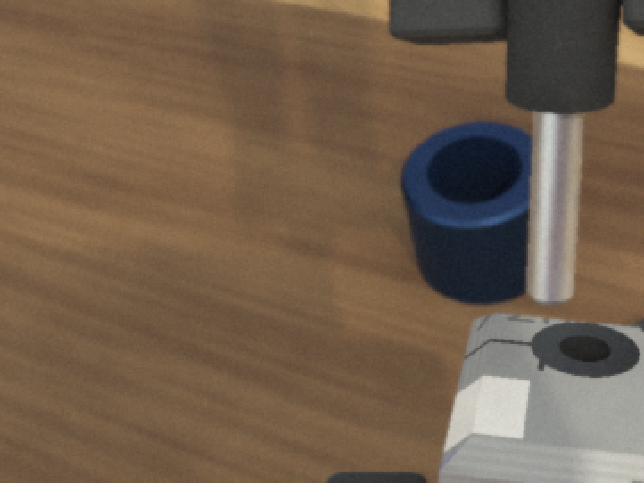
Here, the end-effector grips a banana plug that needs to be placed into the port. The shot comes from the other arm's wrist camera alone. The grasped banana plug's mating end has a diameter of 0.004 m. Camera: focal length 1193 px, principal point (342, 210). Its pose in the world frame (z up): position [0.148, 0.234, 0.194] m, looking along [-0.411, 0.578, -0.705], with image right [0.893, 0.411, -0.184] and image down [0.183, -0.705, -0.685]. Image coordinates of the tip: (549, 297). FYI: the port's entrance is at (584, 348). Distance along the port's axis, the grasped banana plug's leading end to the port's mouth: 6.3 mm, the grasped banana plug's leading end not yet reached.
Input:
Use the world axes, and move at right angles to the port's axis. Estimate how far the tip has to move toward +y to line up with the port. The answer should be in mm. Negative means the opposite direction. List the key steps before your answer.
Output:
Move to the right ≈ 3.4 mm, along [0.97, 0.23, -0.10]
Move further from the camera ≈ 2.8 mm, along [-0.25, 0.88, -0.40]
y: 3.4 × 0.23 + 2.8 × 0.88 = 3.2 mm
Answer: 3.2

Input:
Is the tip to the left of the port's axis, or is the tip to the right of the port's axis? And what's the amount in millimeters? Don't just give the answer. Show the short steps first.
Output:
Tip at (549, 297), port at (584, 348)
Gap along the axis ≈ 6.3 mm
Pushed straight in, it lands at (544, 360)
Its miss has a component of 39.0 px to the left
Scale that way ≈ 11.44 px/mm
Offset = 39.0 / 11.44 = 3.4 mm
Answer: left, 3.4 mm

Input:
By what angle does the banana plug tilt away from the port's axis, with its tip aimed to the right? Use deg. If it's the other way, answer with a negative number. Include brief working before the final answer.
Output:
Tip at (549, 297)
20 mm back along its center line: (560, 73)
If it were straight, that would be at (567, 74)
The difference has a component of 7.5 px to the left
At about 12.76 px/mm, that's 7.5 / 12.76 = 0.6 mm
Its rear end leans asin(0.6 / 20) = 2° that way, so its tip points to the right
Answer: 2

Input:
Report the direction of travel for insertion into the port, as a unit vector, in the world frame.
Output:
[0.00, -0.41, -0.91]

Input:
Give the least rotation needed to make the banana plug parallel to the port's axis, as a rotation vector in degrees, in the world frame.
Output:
[0, 2, -1]

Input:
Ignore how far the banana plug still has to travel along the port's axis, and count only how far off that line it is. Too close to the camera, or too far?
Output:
Too close.

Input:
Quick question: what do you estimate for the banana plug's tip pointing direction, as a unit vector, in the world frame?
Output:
[0.03, -0.42, -0.91]

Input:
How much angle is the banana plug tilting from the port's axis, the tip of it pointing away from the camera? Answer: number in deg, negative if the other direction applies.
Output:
-1

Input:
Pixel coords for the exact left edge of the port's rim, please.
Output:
(558, 346)

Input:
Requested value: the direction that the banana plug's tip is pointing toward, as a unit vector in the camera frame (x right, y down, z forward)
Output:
[0.02, 0.92, 0.39]

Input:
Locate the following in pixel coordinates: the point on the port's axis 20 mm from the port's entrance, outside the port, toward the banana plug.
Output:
(605, 140)
